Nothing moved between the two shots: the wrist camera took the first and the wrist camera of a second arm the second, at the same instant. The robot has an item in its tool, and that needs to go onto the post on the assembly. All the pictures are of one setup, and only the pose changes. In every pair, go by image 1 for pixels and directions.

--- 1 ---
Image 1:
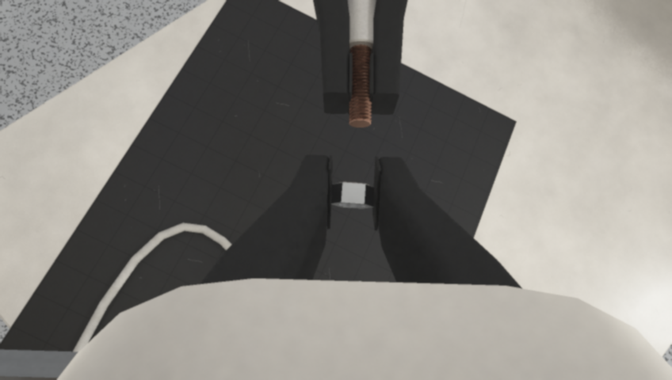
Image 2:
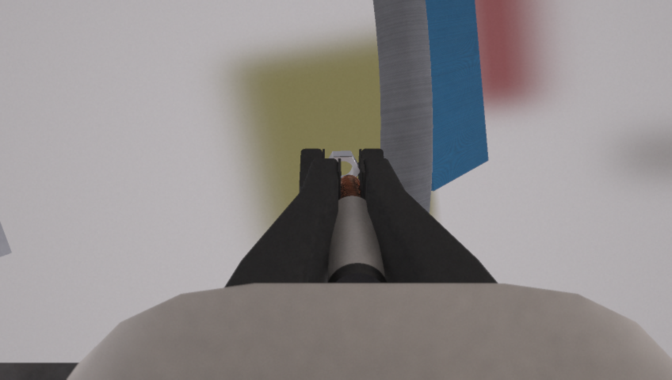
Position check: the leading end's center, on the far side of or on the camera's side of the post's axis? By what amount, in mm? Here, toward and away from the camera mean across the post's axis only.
2.4 mm to the camera's side

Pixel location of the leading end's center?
(353, 185)

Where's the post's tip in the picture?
(360, 124)

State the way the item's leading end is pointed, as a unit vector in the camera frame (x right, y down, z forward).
[0.08, -0.98, 0.16]

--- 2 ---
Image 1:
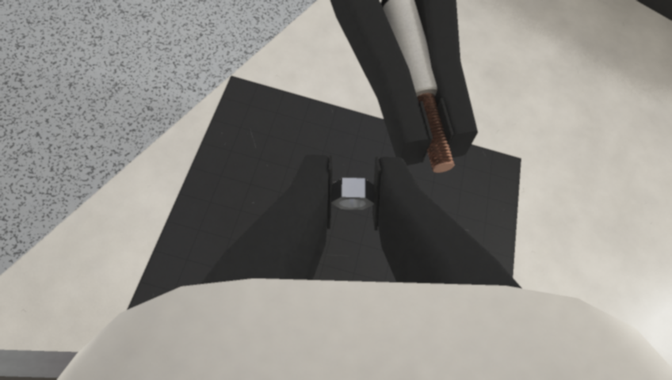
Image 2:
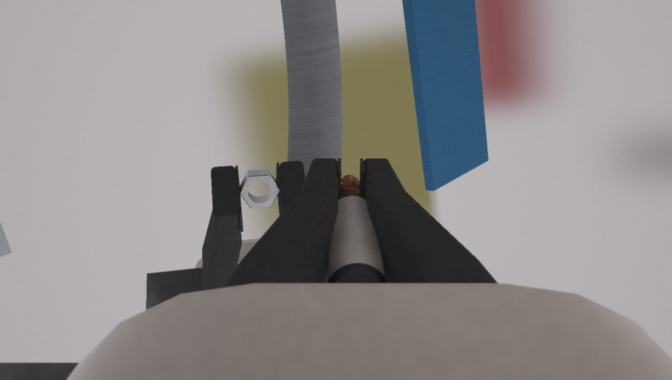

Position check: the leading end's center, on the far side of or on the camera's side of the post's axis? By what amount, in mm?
9.7 mm to the camera's side

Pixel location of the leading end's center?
(353, 184)

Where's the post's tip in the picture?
(443, 168)

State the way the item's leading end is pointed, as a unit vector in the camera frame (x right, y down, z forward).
[0.03, -0.94, 0.34]

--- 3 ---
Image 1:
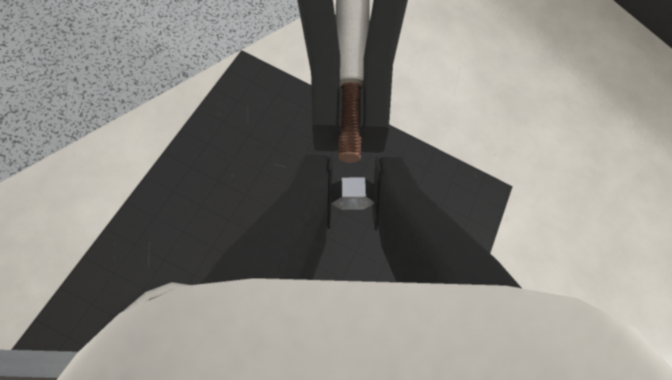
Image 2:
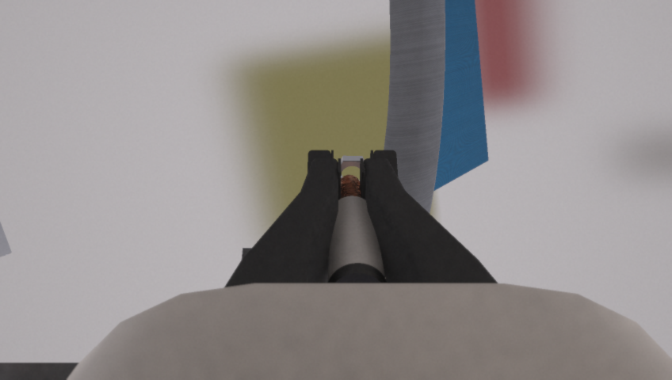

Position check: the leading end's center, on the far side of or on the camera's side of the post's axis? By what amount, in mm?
0.4 mm to the camera's side

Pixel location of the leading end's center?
(352, 184)

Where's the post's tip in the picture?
(349, 158)

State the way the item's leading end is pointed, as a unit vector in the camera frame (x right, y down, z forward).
[-0.02, -0.93, 0.36]

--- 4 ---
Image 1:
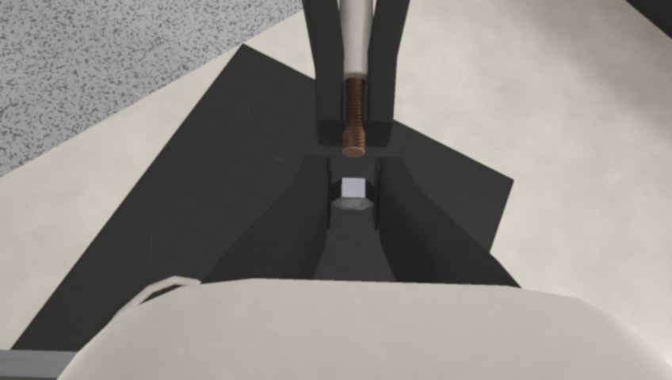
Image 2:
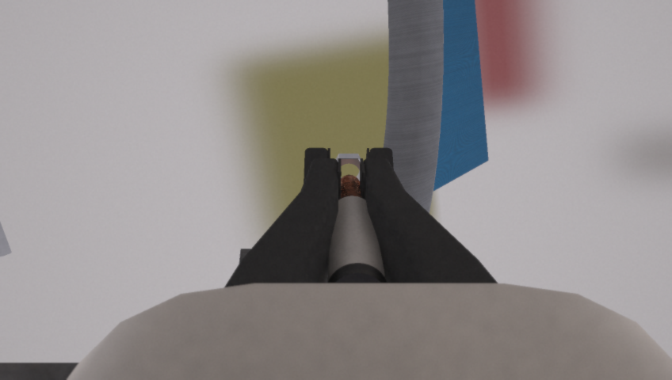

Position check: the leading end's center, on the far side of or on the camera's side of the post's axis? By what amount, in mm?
0.0 mm

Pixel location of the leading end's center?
(353, 184)

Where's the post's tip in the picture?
(353, 153)

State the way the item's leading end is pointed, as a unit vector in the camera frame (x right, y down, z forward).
[0.03, -0.94, 0.34]

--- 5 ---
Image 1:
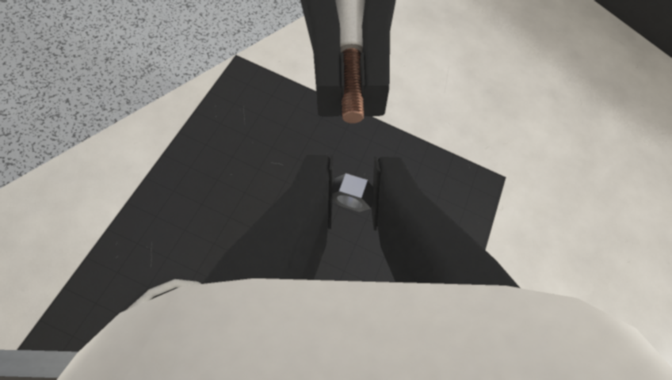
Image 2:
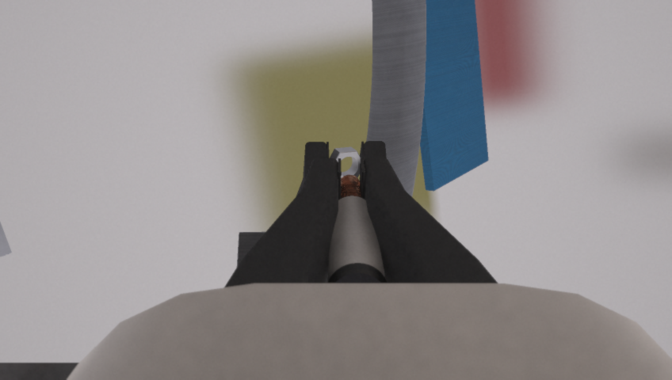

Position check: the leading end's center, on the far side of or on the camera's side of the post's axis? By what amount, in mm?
1.7 mm to the camera's side

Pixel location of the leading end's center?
(355, 184)

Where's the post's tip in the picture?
(353, 117)

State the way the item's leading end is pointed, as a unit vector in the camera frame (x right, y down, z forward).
[0.32, -0.87, 0.37]

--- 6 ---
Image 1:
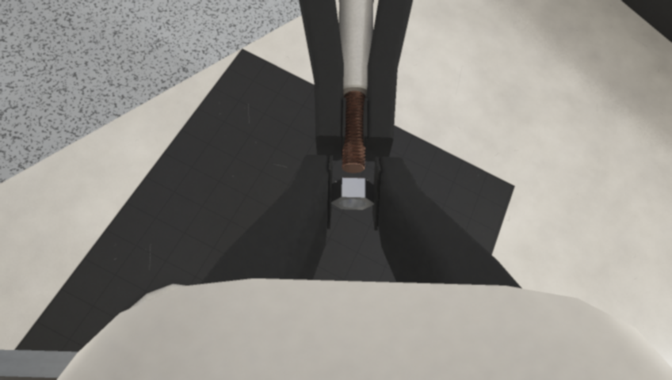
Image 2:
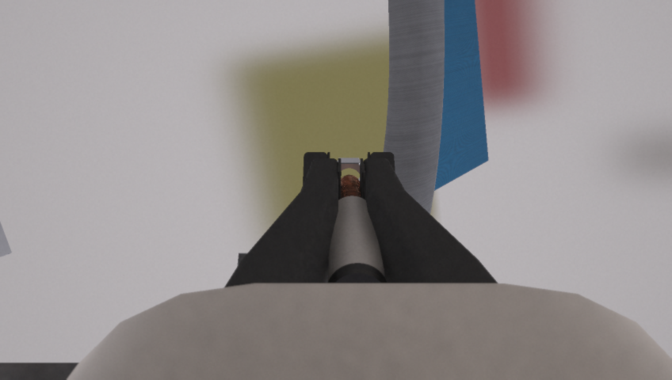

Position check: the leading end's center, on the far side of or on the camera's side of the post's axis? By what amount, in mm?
0.0 mm

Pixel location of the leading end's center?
(353, 184)

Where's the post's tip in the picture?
(353, 168)

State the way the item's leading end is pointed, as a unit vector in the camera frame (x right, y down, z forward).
[0.03, -0.94, 0.34]
